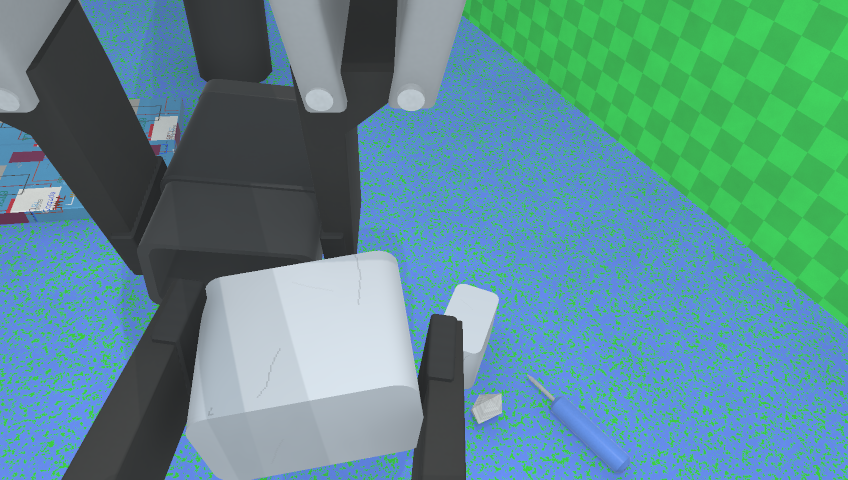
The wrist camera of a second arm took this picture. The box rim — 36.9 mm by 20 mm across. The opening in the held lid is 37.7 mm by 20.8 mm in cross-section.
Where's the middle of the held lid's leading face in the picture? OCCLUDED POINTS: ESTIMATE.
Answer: [310, 299]
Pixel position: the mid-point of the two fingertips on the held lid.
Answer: [318, 335]
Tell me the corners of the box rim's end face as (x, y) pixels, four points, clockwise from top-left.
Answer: [134, 242], [315, 256], [314, 316], [151, 305]
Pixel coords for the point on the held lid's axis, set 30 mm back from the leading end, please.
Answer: [312, 423]
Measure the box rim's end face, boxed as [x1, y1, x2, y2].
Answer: [134, 242, 315, 316]
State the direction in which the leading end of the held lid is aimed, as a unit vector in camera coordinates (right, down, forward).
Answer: [-0.15, -0.69, 0.71]
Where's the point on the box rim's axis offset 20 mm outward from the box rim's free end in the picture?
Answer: [209, 357]
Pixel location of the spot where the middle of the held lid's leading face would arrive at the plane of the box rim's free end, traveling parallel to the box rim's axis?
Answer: [312, 285]
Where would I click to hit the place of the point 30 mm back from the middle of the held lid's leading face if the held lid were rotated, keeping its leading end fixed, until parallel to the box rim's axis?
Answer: [290, 424]
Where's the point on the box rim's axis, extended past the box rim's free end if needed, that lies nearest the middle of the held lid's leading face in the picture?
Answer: [226, 295]
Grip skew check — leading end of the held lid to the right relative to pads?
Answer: No
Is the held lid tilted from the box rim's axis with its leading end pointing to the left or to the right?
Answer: Left
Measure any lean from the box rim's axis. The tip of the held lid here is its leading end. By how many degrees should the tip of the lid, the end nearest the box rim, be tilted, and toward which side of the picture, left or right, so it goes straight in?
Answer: 7.3° to the right
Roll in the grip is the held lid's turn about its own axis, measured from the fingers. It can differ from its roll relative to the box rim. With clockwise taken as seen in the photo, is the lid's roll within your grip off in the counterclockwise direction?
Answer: Yes
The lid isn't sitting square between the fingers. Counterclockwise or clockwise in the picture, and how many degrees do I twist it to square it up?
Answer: Clockwise, 12.7°
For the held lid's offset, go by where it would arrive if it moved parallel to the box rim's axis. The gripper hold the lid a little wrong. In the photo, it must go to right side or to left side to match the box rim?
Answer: Left side
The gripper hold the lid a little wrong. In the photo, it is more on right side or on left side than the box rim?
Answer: Right side
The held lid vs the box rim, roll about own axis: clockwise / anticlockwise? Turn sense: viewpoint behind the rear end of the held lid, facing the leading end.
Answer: Anticlockwise
